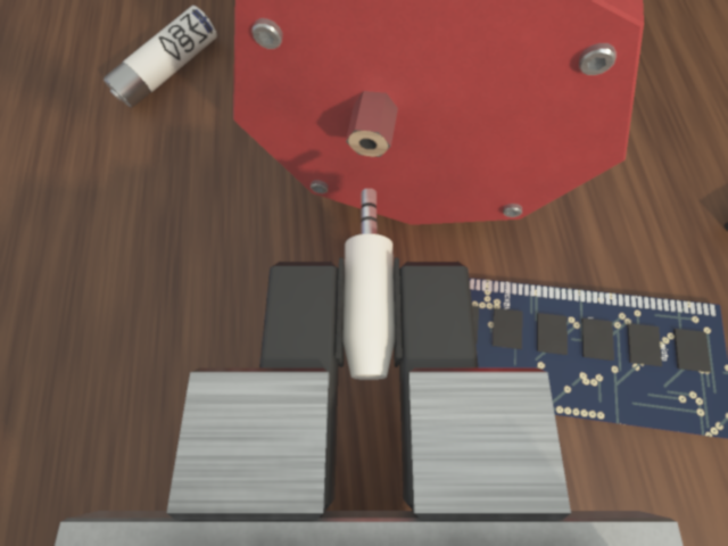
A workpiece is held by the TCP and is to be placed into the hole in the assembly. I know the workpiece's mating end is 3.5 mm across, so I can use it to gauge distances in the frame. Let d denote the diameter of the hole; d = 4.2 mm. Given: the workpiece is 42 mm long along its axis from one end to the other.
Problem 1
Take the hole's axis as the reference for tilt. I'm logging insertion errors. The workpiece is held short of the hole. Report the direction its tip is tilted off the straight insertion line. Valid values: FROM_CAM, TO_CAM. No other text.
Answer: FROM_CAM
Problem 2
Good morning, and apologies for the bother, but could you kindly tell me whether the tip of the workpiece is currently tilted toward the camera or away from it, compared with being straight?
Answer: Away
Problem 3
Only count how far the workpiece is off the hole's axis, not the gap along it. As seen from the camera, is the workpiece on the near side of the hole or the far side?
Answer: far
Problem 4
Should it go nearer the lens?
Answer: Yes
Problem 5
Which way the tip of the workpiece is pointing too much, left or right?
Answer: It points too much to the left.
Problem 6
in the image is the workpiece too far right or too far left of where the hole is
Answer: too far right
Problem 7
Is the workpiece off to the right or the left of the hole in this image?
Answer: The right
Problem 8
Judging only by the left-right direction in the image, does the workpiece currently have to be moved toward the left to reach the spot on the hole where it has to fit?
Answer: Yes
